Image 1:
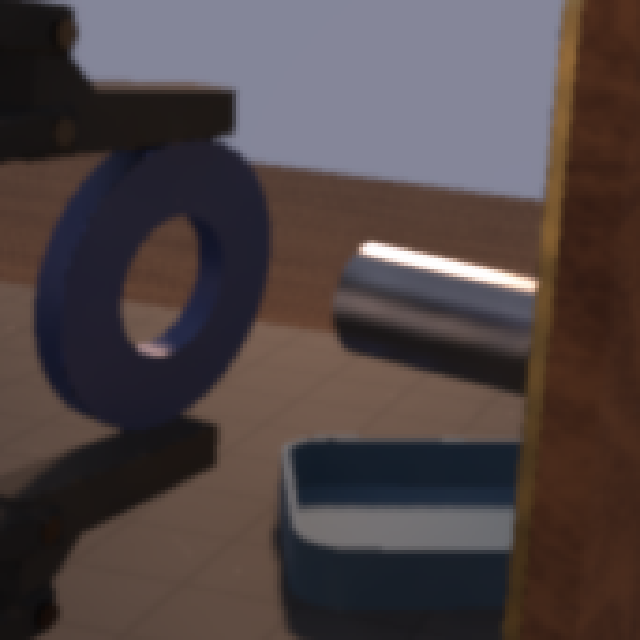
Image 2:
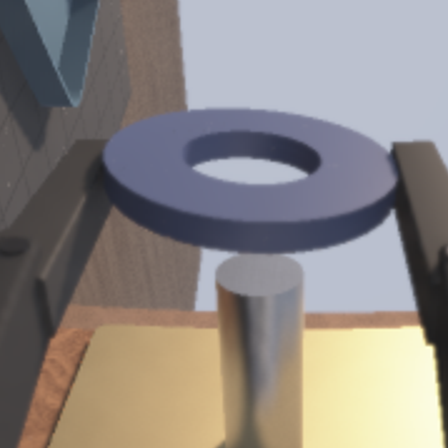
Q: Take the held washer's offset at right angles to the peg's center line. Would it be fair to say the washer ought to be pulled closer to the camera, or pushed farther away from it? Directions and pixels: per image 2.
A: pushed

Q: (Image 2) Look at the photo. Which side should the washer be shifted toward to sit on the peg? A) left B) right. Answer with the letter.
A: B

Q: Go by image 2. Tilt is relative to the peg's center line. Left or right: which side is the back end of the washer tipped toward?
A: Right

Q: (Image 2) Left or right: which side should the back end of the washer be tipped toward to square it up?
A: Left

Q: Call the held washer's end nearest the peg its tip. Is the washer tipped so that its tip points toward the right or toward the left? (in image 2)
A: Its tip points toward the left.
